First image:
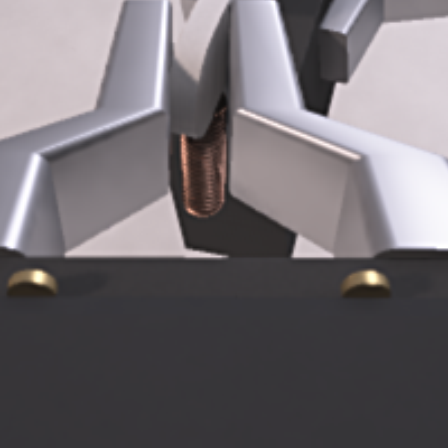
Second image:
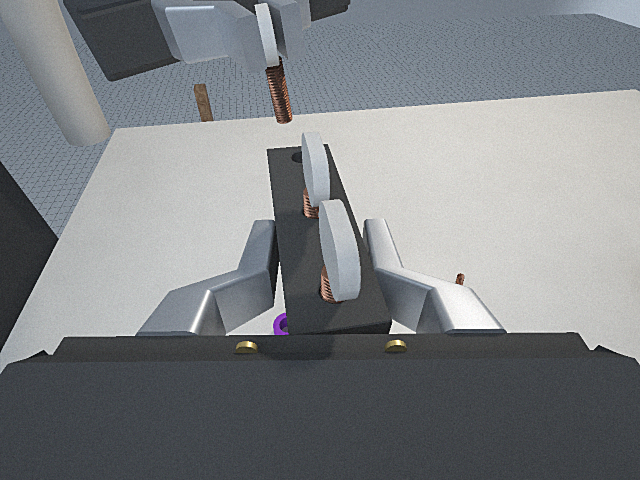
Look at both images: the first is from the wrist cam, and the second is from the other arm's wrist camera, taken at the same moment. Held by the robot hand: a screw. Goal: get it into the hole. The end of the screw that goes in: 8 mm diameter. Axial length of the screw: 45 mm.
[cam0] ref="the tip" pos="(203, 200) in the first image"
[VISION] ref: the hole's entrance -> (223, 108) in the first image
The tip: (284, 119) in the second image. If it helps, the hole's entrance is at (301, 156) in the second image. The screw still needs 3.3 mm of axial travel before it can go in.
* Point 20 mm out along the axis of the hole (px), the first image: (212, 39)
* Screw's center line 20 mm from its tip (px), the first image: (203, 128)
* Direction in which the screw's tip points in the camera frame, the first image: [0.00, 0.76, 0.65]
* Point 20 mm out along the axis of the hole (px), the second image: (300, 110)
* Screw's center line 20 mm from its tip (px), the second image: (275, 76)
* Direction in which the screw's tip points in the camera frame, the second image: [0.11, 0.65, 0.75]
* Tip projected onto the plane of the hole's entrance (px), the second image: (285, 126)
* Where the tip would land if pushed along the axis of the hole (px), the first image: (205, 210)
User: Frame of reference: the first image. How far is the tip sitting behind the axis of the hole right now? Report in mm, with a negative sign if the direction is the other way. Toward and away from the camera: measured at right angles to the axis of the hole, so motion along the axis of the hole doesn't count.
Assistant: -26.7
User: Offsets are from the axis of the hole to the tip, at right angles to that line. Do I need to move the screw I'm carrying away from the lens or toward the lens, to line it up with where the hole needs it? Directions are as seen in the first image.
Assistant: I need to move it away from the lens.
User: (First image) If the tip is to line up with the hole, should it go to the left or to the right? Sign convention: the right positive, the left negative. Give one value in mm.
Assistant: 7.5
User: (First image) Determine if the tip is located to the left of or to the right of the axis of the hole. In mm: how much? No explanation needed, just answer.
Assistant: 7.5 mm left
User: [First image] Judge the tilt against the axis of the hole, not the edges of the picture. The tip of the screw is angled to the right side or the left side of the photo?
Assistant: It is angled to the left side.
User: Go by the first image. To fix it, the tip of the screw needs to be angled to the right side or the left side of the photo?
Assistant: It needs to be angled to the right side.
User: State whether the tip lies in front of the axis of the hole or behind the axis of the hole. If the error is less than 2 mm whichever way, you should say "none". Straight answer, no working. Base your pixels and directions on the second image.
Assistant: Behind
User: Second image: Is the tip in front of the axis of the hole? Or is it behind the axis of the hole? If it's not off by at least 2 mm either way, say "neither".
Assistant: Behind
